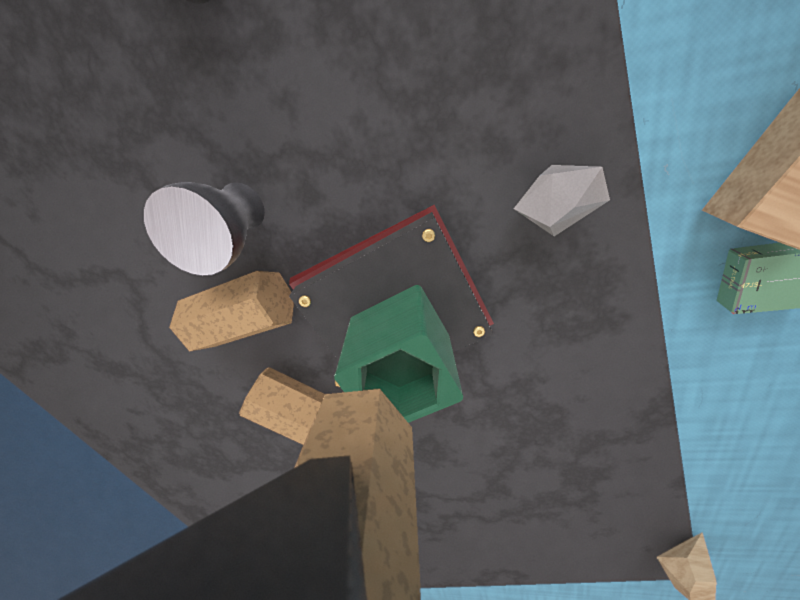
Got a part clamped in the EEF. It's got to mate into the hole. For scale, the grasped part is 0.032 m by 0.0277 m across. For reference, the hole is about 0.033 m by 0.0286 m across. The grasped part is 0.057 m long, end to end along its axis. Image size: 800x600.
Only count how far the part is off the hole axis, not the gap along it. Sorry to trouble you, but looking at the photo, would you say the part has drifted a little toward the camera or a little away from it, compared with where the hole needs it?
toward
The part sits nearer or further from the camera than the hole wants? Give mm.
Nearer, 3.6 mm.
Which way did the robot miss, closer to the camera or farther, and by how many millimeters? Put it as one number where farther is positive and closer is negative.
-3.6 mm
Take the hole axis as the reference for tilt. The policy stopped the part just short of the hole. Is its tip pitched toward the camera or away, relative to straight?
Its tip is pitched away from the camera.
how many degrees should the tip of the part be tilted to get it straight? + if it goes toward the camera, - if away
+9.8°
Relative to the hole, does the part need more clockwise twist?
No.
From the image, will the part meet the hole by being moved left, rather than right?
No
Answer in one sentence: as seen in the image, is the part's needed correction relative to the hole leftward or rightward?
Its needed correction is rightward.
